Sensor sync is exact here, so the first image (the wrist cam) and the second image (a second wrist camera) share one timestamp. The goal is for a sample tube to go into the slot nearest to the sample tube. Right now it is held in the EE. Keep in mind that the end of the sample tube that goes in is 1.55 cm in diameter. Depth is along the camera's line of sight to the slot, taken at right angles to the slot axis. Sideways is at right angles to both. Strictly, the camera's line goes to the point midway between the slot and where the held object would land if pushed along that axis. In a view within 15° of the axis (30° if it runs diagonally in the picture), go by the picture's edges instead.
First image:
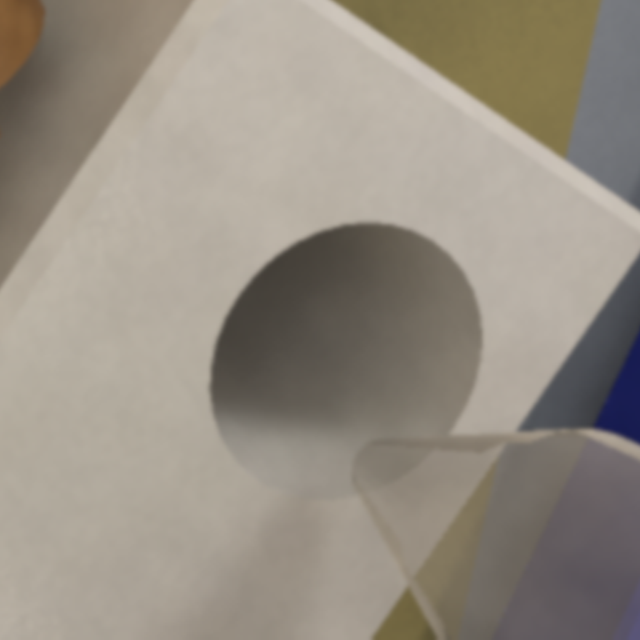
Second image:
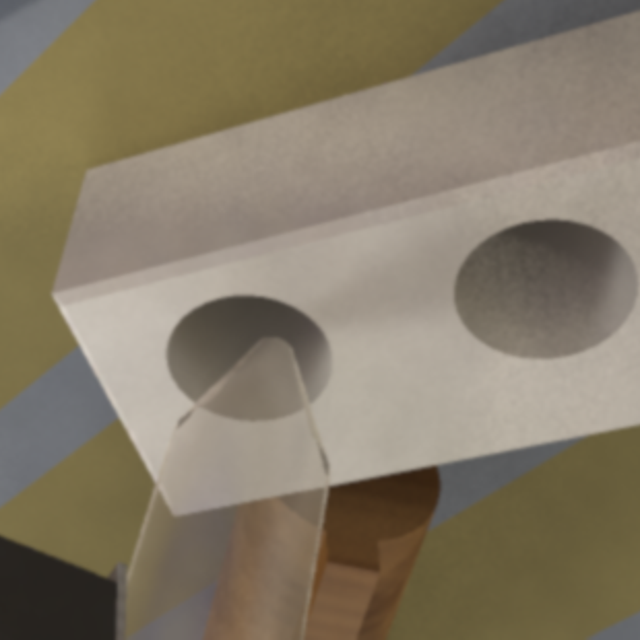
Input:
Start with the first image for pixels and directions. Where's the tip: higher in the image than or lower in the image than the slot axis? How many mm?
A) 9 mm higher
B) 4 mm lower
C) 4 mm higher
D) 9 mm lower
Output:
B

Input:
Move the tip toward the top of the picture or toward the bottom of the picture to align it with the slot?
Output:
up

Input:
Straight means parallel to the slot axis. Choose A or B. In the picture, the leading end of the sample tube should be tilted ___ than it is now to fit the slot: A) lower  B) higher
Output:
B

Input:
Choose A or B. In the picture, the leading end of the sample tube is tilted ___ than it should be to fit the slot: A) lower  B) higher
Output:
A

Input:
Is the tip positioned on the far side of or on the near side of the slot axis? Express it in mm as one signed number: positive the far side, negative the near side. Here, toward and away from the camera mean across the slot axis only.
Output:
4

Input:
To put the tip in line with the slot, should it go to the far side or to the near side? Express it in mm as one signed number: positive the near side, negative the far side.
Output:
4
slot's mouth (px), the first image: [348, 363]
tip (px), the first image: [379, 471]
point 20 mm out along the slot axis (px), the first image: [598, 572]
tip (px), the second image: [274, 350]
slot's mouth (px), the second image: [248, 360]
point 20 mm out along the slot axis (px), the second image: [242, 511]
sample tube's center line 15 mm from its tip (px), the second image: [246, 468]
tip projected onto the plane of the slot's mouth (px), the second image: [275, 329]
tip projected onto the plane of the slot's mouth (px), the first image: [347, 442]

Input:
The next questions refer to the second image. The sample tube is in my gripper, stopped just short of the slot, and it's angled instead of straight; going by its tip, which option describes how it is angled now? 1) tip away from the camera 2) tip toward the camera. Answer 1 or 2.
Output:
2
